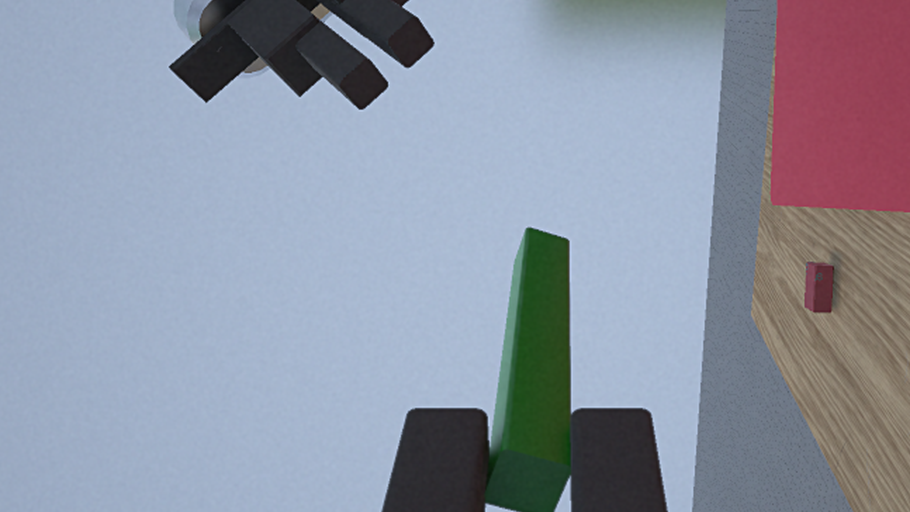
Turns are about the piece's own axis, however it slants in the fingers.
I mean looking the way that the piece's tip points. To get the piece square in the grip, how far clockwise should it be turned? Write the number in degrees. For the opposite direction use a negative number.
-18.3
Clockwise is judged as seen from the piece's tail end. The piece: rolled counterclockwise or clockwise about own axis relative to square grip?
clockwise
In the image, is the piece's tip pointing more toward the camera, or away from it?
away
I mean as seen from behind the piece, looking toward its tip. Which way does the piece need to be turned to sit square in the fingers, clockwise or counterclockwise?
counterclockwise
